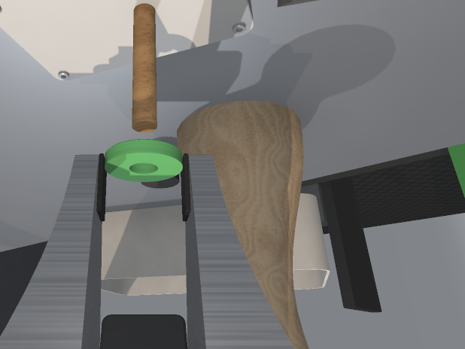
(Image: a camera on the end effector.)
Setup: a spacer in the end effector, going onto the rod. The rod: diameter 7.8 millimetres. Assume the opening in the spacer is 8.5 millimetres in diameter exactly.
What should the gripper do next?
It's lined up and straight, so push it straight on.
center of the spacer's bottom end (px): (143, 155)
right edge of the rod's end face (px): (157, 126)
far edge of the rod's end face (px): (144, 132)
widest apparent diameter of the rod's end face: 25 px
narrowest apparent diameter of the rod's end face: 12 px
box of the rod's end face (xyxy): [131, 120, 157, 132]
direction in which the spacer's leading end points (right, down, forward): [0.00, -0.90, 0.43]
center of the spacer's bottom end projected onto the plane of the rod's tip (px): (143, 126)
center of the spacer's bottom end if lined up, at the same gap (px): (144, 155)
